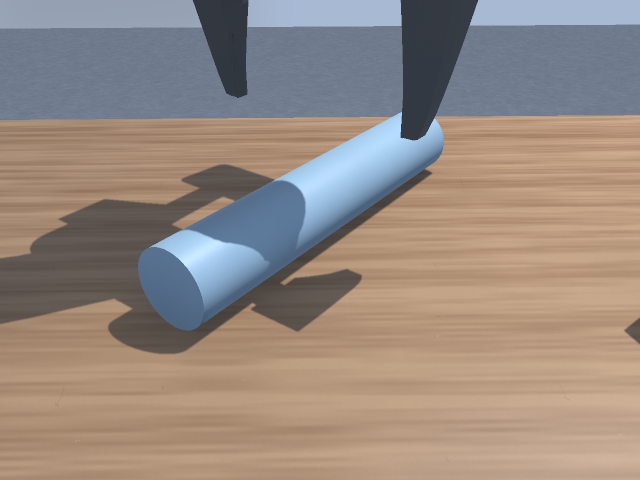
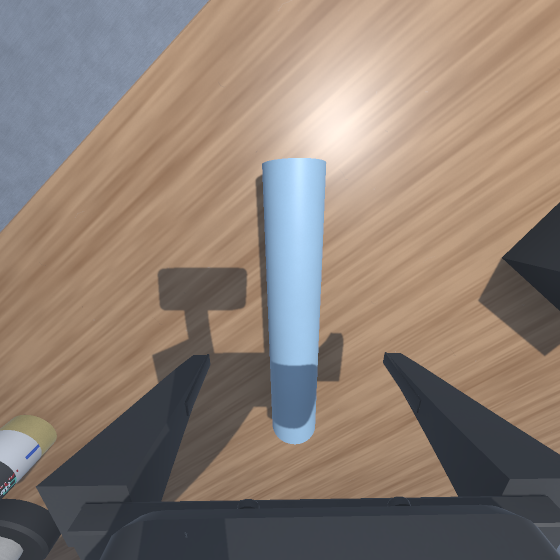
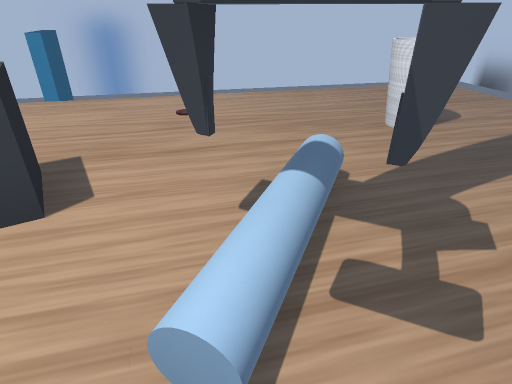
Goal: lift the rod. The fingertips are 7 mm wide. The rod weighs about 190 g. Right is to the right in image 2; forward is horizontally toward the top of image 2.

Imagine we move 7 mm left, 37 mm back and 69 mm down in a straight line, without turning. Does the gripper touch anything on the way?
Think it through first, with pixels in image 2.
Path of the gripper's tip: (297, 358) to (281, 342)
Height above the table: 61 mm to -8 mm
After 69 mm, a finger hits the table at (338, 340).
Answer: Yes.
